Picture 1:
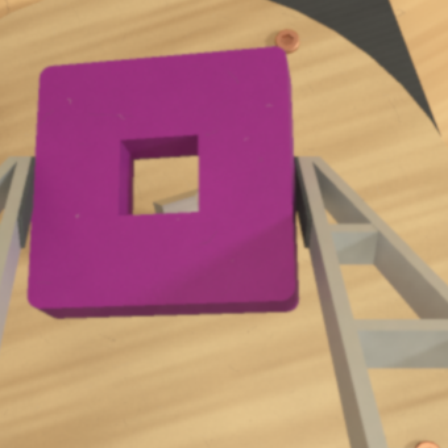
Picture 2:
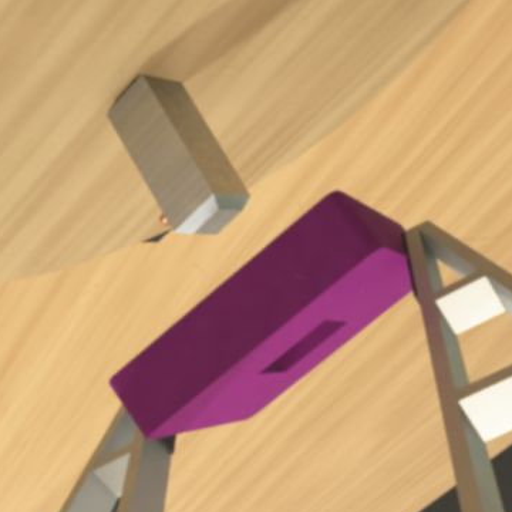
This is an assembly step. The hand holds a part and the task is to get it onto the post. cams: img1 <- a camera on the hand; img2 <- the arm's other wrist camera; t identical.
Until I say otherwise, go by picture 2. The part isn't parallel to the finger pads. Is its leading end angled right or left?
Left
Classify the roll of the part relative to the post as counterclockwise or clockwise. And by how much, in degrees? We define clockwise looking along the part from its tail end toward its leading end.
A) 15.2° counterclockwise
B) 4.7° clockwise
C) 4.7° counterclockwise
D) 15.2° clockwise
D
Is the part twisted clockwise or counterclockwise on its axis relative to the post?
Clockwise
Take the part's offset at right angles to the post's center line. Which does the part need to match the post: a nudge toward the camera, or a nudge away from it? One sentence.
It needs a nudge toward the camera.
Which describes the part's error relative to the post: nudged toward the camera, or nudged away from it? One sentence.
It's nudged away from the camera.
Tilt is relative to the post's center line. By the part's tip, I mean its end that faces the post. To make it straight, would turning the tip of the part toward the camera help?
No
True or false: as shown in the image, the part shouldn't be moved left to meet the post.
False
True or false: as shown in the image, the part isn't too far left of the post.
True
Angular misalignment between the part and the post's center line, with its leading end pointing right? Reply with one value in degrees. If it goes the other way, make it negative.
-5.2
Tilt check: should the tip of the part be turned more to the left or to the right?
right
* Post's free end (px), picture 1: (182, 216)
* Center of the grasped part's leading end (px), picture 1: (170, 193)
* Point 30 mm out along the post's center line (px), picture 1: (161, 174)
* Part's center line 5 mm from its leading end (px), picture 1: (164, 184)
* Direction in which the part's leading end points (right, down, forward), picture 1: [0.21, 0.30, 0.93]
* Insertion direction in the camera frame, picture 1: [0.13, 0.24, 0.96]
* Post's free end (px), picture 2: (217, 222)
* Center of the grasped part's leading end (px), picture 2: (267, 296)
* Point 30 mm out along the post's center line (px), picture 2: (313, 383)
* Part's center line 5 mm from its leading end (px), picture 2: (285, 321)
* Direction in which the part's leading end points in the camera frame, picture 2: [-0.58, -0.79, 0.20]
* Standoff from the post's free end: 0.0143 m
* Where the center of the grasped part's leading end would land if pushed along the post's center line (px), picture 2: (222, 221)
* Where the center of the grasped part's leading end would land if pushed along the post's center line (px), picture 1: (180, 212)
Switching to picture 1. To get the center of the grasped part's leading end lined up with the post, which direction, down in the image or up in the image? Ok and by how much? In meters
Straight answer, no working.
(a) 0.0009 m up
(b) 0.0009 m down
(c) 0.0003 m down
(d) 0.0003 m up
b
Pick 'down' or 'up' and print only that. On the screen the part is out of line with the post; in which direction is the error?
up
